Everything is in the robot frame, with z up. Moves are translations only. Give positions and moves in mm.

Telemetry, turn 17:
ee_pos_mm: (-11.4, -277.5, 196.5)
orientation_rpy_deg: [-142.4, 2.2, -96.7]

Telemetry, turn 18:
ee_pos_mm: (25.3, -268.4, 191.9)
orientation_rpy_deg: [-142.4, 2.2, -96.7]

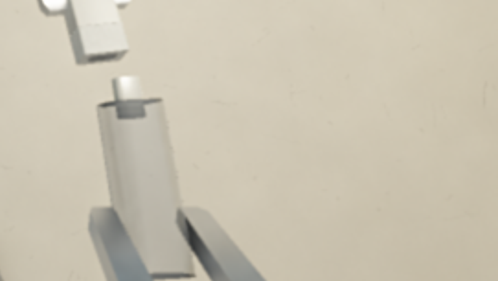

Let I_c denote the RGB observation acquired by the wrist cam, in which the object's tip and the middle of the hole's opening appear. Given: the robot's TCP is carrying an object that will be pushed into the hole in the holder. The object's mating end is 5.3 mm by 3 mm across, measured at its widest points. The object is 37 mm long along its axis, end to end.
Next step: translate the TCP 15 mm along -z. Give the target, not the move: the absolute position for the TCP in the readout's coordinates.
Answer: (25.3, -268.4, 176.9)

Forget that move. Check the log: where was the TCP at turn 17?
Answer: (-11.4, -277.5, 196.5)
